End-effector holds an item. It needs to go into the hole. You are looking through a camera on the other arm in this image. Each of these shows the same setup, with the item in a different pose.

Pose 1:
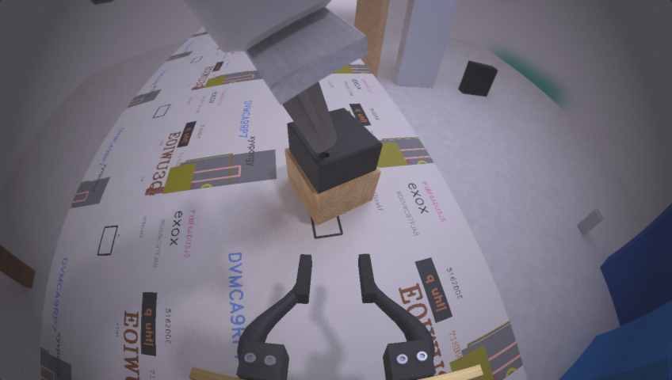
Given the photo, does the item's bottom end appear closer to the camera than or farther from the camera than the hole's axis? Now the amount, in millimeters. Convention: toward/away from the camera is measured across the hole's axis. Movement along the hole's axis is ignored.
closer, 2.3 mm
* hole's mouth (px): [326, 155]

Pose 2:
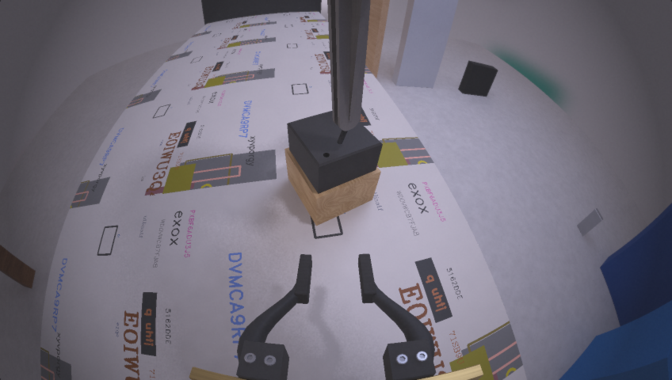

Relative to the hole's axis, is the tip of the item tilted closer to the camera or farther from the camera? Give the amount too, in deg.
closer, 13°

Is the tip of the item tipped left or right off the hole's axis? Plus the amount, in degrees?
left, 16°

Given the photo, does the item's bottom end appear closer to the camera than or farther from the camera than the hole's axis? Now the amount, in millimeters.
farther, 6.4 mm
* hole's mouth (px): [326, 155]

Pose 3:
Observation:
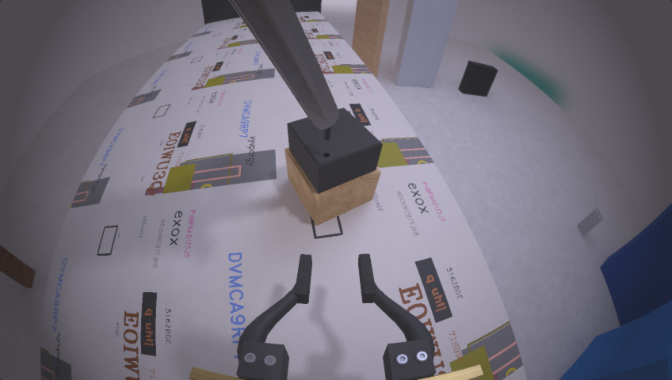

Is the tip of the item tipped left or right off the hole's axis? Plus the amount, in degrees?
0°

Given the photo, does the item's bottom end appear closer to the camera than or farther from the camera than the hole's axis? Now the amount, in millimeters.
farther, 0.2 mm
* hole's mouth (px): [326, 155]

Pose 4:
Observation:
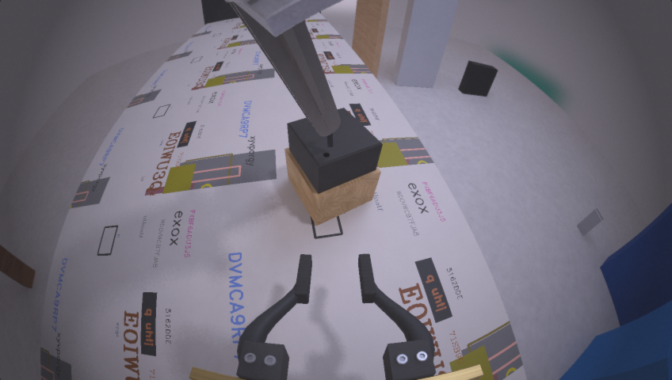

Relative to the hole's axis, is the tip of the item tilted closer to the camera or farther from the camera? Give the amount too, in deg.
closer, 9°

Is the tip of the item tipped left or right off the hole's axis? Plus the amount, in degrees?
right, 5°

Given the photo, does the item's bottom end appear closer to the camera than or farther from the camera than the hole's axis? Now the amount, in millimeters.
farther, 1.7 mm
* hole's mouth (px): [326, 155]

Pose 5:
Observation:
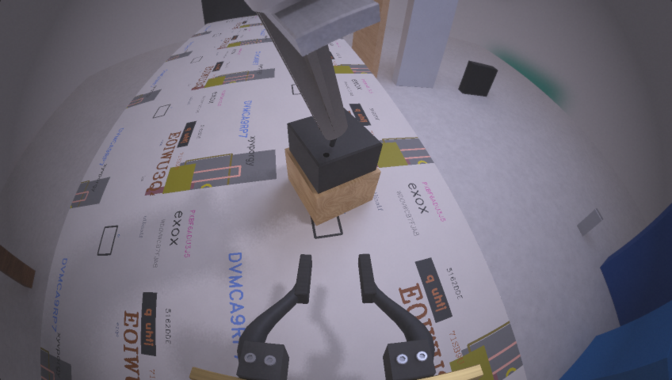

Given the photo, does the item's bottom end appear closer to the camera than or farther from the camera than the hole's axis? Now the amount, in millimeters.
farther, 6.5 mm
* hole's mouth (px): [326, 155]

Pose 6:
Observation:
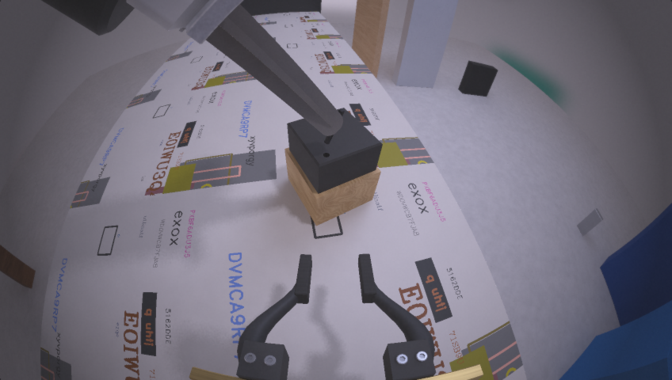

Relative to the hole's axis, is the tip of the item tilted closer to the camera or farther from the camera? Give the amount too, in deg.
closer, 7°

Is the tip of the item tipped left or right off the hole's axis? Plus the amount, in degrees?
left, 18°

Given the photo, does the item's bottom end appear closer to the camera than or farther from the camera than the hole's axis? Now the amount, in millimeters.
farther, 4.0 mm
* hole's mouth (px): [326, 155]
